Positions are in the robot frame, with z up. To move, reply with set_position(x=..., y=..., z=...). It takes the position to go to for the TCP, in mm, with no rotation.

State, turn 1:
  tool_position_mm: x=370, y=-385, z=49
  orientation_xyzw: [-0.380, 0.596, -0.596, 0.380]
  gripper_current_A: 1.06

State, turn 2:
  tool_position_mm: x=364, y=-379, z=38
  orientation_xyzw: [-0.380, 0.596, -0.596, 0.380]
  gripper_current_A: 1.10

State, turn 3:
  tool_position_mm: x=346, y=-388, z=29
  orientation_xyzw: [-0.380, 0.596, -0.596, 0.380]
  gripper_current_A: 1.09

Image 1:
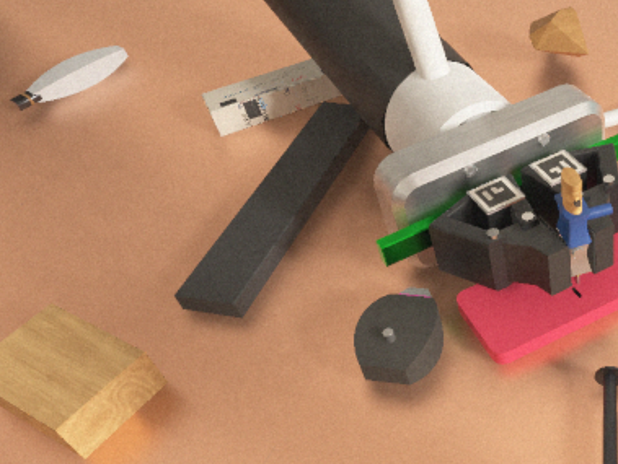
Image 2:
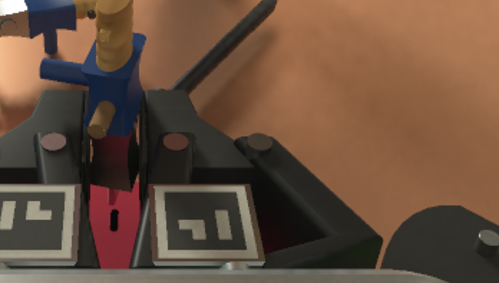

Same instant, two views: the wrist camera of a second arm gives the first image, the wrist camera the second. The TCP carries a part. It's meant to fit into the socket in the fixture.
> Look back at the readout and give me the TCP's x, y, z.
x=346, y=-388, z=29

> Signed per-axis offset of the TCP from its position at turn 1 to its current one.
x=-24, y=-3, z=-20

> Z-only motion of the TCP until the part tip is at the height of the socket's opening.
set_position(x=346, y=-388, z=22)

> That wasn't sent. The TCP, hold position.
set_position(x=346, y=-388, z=29)
